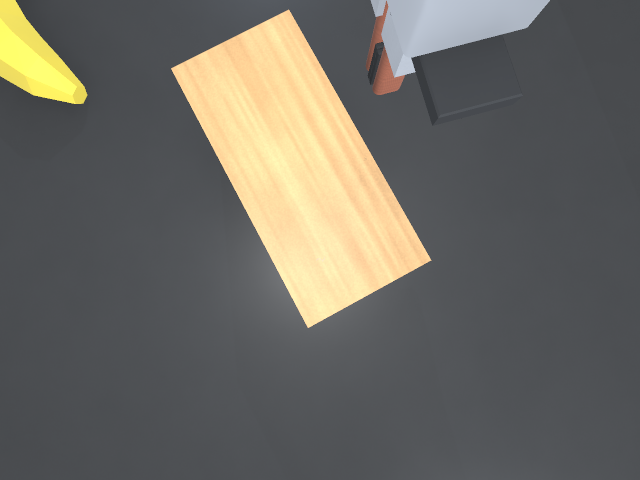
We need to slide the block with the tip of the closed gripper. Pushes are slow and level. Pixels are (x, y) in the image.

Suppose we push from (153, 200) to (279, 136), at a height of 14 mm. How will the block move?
It slides, and turns clockwise by about 30° (seen from above).
